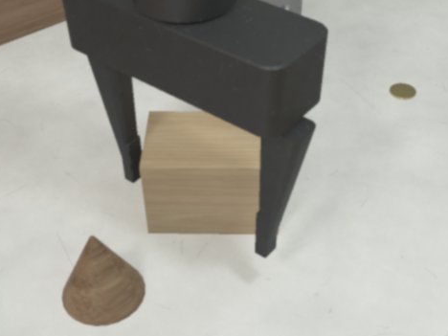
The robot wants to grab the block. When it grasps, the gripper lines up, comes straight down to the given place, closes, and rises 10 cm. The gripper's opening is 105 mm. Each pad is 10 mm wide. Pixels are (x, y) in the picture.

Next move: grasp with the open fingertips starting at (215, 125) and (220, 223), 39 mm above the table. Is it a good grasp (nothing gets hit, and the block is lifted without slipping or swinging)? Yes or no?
Yes
